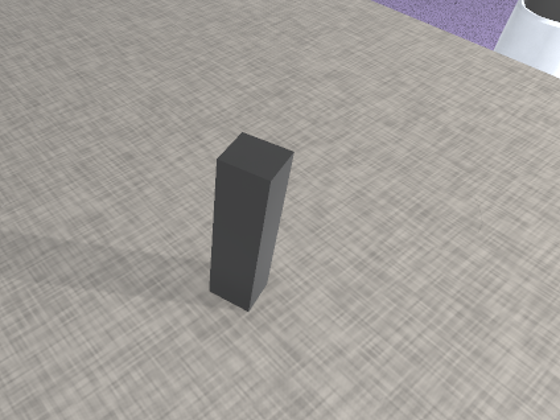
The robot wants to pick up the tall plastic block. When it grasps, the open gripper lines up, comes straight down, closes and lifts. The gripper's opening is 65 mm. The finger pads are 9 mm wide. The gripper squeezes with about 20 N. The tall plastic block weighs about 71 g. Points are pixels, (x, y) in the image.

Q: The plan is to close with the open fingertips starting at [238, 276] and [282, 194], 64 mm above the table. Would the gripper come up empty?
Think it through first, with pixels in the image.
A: Way in: clear.
The fingers overlap it by 46 mm from their tips.
Width at the pads: 27 mm
Once gripped, the pads press on it head-on.
Weight: about 71 g
Center of mass: [245, 231], 12 mm horizontally from the middle of where it's gripped
The pads can hold that.
Answer: No.
